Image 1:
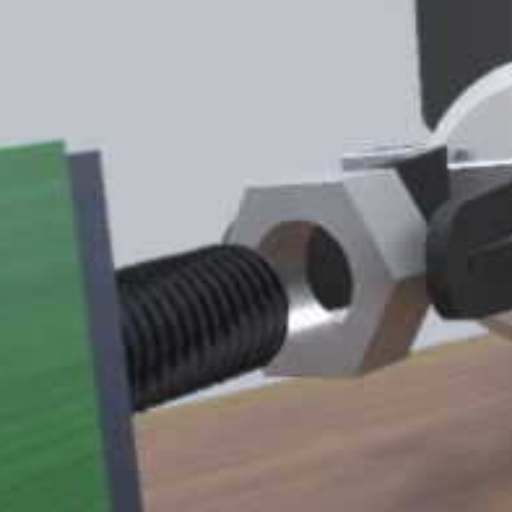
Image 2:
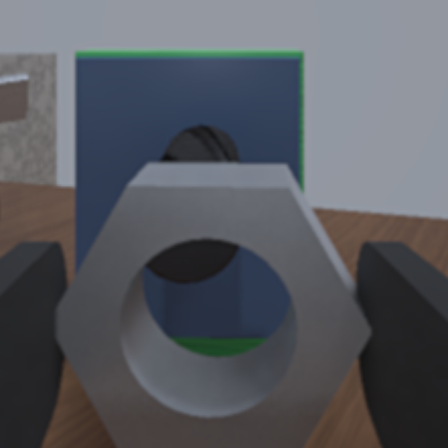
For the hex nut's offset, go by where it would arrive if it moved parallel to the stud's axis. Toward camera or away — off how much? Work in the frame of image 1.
5.9 mm away from the camera.
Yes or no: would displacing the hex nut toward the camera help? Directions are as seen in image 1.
Yes
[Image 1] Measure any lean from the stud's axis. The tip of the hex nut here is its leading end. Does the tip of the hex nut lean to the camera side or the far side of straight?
It leans to the far side, by 2°.
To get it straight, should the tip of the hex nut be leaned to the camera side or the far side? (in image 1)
Lean it 2° to the camera side.
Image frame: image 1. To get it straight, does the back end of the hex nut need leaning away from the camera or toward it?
Away from the camera
